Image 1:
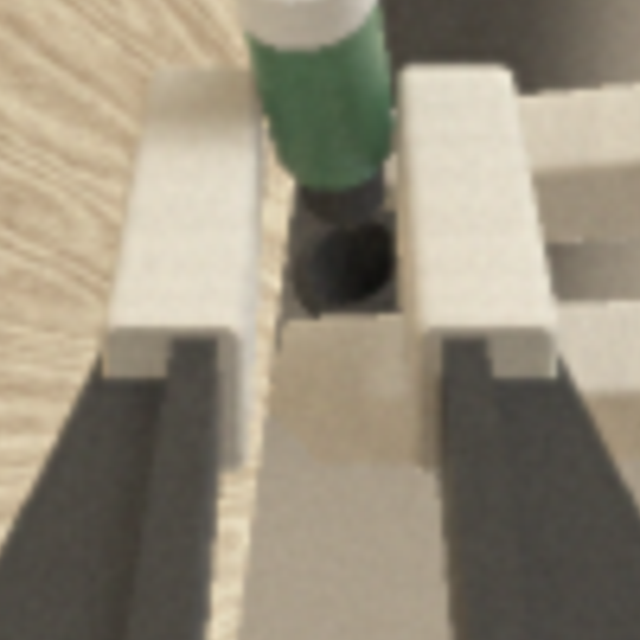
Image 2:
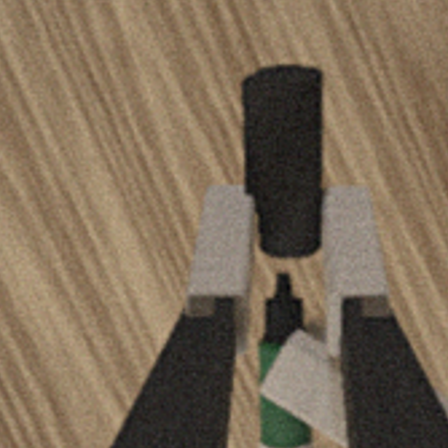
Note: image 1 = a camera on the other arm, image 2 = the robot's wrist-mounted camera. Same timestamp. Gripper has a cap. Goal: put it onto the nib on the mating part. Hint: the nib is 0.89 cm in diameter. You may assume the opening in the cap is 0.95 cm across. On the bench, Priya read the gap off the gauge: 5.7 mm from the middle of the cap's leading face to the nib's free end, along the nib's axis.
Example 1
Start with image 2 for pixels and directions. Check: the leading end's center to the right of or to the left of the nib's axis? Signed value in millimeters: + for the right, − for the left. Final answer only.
1.5
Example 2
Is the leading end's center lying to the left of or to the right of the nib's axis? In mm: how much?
right, 1.5 mm
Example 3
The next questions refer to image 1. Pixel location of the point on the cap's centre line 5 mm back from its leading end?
[372, 288]
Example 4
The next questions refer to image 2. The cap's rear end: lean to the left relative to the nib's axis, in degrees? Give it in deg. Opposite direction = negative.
0
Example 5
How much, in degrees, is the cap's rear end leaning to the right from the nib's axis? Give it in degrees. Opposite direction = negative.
0
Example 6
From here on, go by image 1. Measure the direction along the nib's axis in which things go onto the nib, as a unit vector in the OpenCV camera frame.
[-0.11, -0.53, -0.84]
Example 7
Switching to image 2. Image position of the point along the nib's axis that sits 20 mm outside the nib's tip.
[281, 176]
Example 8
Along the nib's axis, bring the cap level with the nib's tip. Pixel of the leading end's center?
[290, 273]
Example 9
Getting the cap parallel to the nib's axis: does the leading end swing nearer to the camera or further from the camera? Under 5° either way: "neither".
nearer
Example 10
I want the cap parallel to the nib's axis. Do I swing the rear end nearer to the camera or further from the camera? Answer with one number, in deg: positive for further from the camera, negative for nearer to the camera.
16
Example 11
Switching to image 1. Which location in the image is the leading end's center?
[353, 262]
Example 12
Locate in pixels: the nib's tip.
[350, 219]
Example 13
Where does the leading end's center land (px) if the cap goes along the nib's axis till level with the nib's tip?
[347, 232]
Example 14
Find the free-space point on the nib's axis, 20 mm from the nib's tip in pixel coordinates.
[370, 318]
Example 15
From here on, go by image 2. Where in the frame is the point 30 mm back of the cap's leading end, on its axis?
[289, 103]
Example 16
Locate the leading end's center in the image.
[290, 246]
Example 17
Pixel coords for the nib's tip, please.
[283, 273]
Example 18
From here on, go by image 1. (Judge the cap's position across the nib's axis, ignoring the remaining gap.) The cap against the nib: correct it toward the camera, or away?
away
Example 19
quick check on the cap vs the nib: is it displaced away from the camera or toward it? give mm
toward the camera, 1.4 mm
